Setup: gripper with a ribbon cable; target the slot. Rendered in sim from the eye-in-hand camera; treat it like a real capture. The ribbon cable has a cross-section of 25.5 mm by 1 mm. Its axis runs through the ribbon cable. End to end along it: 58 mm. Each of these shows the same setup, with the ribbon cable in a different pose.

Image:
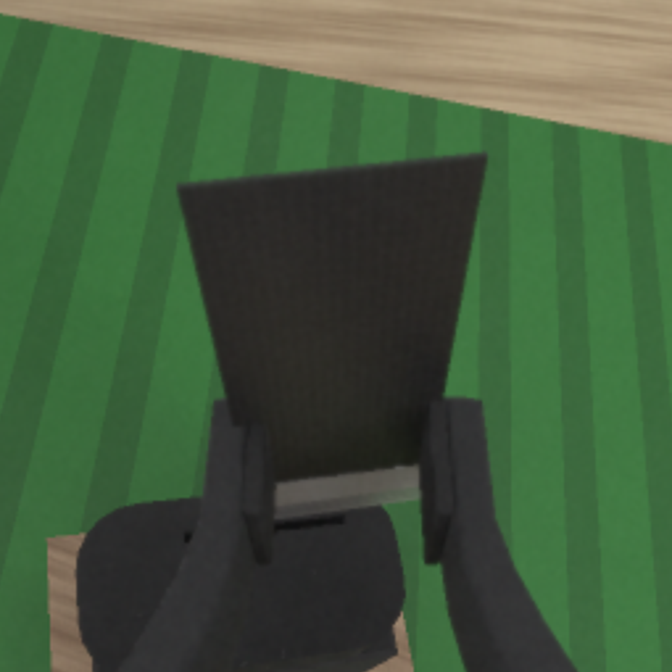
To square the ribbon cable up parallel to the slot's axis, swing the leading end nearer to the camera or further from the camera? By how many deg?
7° further
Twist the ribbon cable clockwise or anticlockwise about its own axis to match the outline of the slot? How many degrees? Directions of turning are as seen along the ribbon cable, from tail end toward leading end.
1° anticlockwise
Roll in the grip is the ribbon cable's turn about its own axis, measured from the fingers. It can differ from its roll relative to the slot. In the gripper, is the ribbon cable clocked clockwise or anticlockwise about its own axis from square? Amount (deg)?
9° anticlockwise
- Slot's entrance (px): [267, 528]

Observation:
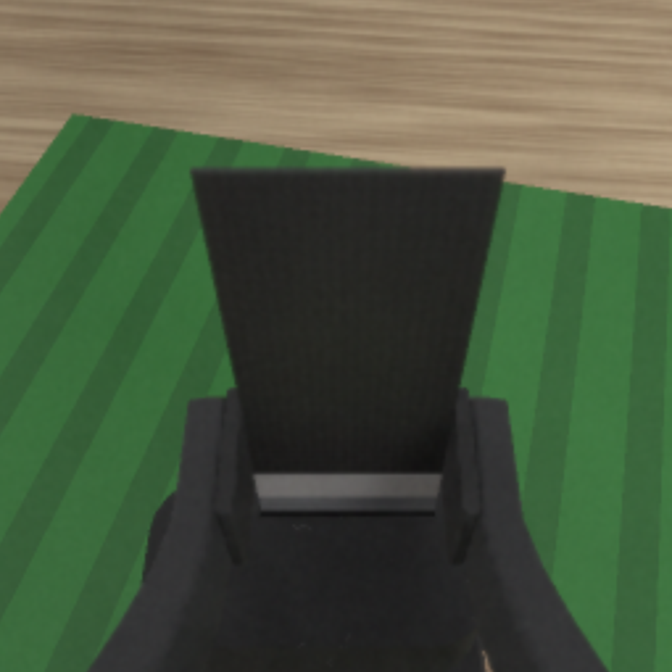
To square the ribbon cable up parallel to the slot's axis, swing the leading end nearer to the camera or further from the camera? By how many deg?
0°
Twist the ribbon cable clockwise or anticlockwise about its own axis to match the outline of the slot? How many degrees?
0°
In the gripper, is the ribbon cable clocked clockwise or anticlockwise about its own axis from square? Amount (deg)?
0°
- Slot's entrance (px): [347, 511]

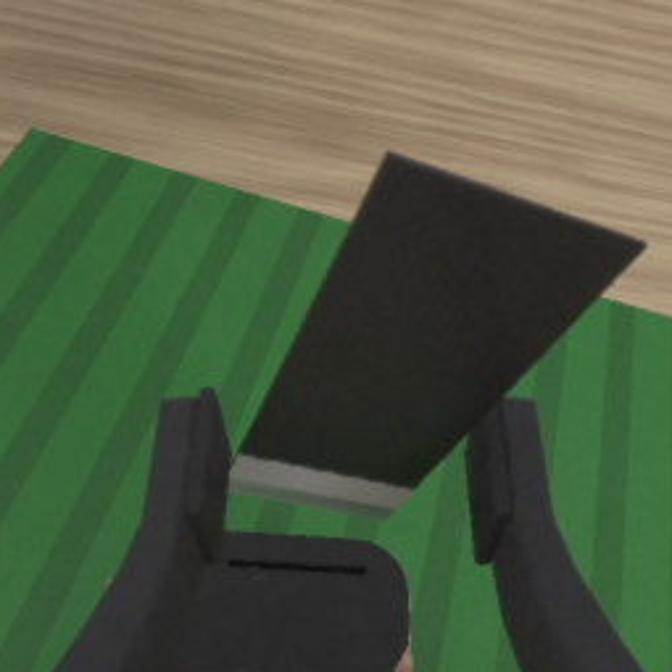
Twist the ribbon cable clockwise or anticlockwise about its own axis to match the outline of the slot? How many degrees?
0°
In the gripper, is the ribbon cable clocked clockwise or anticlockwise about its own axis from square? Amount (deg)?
0°
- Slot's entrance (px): [298, 566]
